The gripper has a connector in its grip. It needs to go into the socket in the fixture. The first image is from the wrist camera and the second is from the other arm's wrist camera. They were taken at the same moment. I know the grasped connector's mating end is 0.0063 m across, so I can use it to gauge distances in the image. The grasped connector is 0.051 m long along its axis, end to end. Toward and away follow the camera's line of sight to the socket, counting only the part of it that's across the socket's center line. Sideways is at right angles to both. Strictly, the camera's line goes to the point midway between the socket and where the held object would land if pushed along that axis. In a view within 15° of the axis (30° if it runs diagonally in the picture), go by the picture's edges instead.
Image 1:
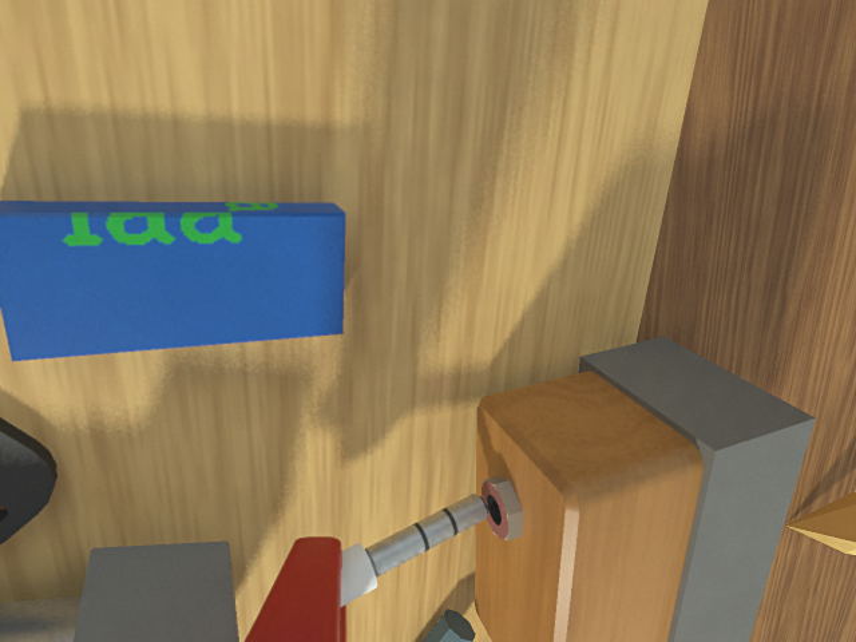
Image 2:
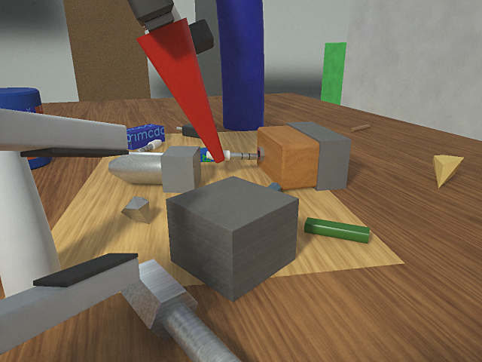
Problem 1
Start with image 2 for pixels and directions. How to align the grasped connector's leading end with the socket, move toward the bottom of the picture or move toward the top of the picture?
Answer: Up
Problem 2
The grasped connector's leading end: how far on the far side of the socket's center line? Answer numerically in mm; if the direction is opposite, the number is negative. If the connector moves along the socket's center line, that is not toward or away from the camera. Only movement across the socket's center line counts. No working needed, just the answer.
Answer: +1
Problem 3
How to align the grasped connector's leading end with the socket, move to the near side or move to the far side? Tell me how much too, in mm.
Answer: Near side, 1 mm
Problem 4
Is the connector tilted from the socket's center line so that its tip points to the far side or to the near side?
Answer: Far side
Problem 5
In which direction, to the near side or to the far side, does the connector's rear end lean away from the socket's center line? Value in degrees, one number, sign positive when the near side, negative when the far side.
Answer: +7
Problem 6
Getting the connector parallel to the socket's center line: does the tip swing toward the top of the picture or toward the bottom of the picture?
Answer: Up
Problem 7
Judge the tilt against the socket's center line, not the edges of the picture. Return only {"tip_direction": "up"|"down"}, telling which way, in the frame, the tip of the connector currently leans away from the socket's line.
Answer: {"tip_direction": "down"}
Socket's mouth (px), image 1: (494, 509)
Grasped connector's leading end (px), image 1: (482, 504)
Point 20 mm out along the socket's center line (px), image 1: (413, 535)
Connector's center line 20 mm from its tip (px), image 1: (408, 543)
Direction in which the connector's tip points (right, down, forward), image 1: [0.86, -0.30, 0.41]
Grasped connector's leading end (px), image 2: (257, 156)
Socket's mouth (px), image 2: (258, 153)
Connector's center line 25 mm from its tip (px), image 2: (233, 155)
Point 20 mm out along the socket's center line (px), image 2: (239, 155)
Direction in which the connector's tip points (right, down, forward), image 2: [0.93, 0.02, 0.36]
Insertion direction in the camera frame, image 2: [0.97, -0.09, 0.24]
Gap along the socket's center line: 1 mm
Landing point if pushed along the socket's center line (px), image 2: (258, 156)
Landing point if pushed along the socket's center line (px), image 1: (488, 502)
